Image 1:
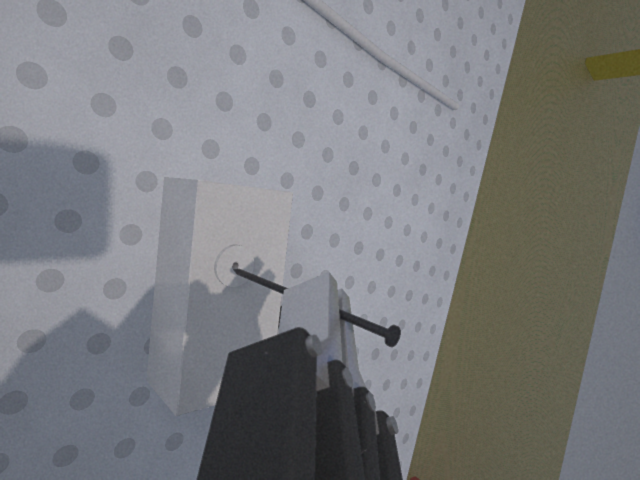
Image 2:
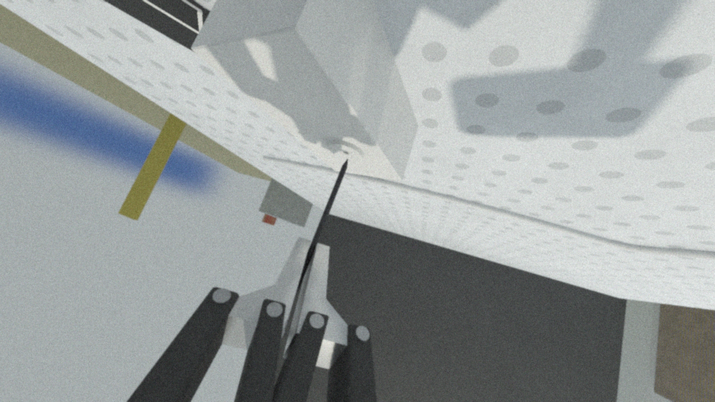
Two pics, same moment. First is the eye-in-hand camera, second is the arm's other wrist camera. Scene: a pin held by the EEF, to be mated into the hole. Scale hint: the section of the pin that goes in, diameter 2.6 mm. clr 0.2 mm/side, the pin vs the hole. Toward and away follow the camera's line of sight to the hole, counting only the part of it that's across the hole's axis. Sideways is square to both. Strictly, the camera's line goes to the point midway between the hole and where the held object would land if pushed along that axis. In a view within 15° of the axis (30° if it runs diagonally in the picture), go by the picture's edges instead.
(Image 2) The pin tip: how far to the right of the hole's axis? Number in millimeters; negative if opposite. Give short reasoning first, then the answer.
Tip at (347, 158), hole at (345, 153)
Gap along the axis ≈ 3.0 mm
Pushed straight in, it lands at (349, 153)
Its miss has a component of 4.1 px right
Scale that way ≈ 2.14 px/mm
Offset = 4.1 / 2.14 = 1.9 mm
Answer: 1.9
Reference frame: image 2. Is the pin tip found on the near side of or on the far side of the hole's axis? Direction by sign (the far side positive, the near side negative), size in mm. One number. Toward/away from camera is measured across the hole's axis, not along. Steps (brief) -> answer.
Image 2: tip at (347, 158), hole at (345, 153)
Image 1: tip at (233, 269), hole at (236, 266)
Let g be the gap along the axis, d the offset away from image 2's camera, and s the offset to the right in image 2
s ≈ 1.9 mm
In image 2 it looks 2.0 mm out along the axis: 0.94 g + 0.35 d = 2.0
In image 1 it looks 1.6 mm across the axis (down is positive): -0.96 d - 0.27 s = 1.6
Solving: g = 2.9 mm, d = -2.2 mm
Answer: -2.2
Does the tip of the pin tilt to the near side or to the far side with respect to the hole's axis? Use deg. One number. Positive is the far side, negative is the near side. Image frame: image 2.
0
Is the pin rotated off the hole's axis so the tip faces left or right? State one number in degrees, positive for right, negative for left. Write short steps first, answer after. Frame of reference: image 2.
Tip at (347, 158)
50 mm back along its center line: (306, 262)
If it were straight, that would be at (310, 264)
The difference has a component of 4.5 px left
At about 2.36 px/mm, that's 4.5 / 2.36 = 1.9 mm
Its tail end leans asin(1.9 / 50) = 2° that way, so its tip points right
Answer: 2
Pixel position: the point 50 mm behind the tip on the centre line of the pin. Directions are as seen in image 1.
(317, 304)
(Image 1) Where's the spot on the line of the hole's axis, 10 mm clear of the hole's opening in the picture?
(248, 271)
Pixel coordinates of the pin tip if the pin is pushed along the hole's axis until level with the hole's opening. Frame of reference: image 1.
(229, 268)
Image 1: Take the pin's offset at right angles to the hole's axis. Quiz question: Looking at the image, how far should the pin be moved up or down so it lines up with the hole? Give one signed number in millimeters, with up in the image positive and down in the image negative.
+1.6 mm
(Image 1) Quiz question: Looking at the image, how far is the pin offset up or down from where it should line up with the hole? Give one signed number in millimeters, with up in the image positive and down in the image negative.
-1.6 mm
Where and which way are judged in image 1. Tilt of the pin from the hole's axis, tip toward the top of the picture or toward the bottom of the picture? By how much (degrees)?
0 degrees
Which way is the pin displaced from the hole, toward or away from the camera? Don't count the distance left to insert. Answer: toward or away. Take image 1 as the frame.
toward
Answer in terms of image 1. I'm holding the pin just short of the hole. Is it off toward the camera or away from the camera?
It's off toward the camera.
